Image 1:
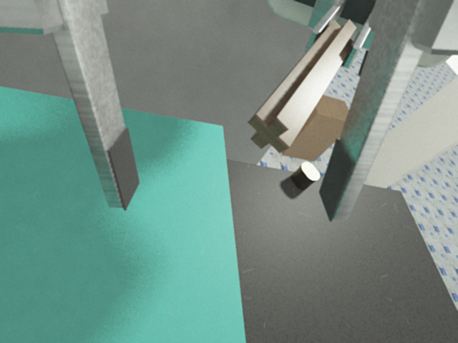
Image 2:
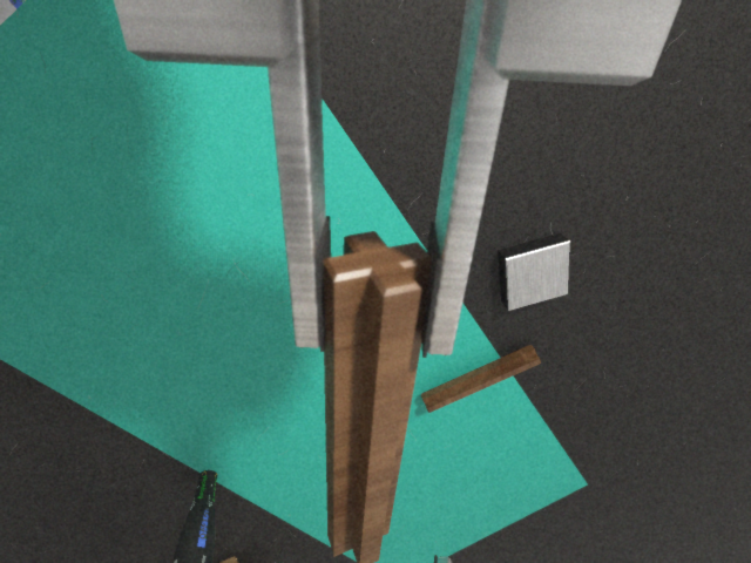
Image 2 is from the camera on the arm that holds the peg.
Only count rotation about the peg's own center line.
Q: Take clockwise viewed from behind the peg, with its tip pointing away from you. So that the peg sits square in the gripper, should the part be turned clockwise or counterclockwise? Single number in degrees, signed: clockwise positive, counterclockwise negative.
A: 25
